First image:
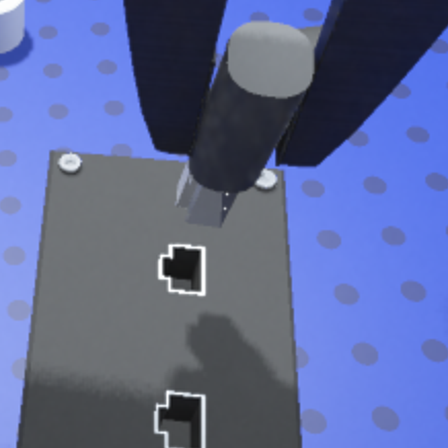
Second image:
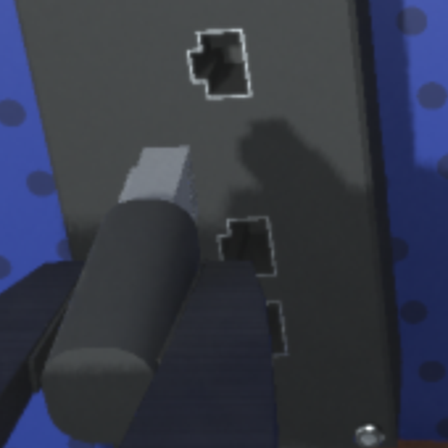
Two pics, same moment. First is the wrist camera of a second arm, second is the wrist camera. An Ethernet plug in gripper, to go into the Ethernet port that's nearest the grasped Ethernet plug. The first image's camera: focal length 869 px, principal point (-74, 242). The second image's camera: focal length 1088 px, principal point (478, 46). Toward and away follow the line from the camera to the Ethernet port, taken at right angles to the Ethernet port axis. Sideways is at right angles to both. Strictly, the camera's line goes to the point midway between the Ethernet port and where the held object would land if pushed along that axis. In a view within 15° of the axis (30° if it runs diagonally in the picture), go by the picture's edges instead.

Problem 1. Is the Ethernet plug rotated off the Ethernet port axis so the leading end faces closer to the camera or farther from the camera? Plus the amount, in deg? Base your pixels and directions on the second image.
3 degrees closer

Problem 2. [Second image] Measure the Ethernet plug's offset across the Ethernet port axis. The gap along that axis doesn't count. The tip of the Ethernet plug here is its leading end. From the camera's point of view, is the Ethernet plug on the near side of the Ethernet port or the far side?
The far side.

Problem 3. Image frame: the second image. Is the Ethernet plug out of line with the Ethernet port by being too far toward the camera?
No

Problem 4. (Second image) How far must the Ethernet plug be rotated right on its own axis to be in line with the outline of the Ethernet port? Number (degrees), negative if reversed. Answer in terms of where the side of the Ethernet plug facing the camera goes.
-3

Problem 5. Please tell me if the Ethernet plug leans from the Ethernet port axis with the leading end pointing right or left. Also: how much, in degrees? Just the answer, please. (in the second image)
4 degrees left

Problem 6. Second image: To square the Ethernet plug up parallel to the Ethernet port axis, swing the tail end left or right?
left
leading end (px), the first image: (204, 200)
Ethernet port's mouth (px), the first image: (186, 269)
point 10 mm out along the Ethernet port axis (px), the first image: (194, 246)
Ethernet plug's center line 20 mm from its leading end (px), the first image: (230, 144)
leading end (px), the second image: (171, 179)
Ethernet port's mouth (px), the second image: (224, 64)
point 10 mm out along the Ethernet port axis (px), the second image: (213, 87)
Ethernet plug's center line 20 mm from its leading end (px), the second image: (144, 264)
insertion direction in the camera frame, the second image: [-0.03, -0.38, 0.93]
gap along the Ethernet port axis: 33 mm
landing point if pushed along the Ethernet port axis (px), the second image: (215, 87)
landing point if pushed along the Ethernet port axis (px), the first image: (176, 283)
